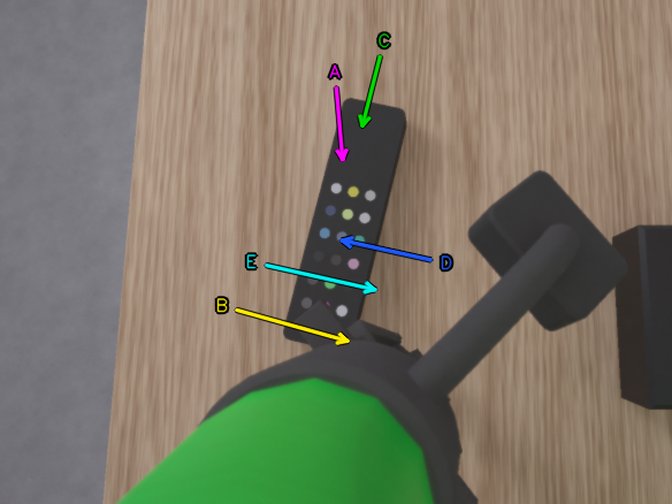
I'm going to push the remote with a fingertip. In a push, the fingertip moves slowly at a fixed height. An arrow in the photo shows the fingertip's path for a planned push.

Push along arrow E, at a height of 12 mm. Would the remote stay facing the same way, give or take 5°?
No

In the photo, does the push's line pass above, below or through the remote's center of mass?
Below it

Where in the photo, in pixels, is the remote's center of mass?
(348, 222)

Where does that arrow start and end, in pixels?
From (266, 265) to (374, 289)
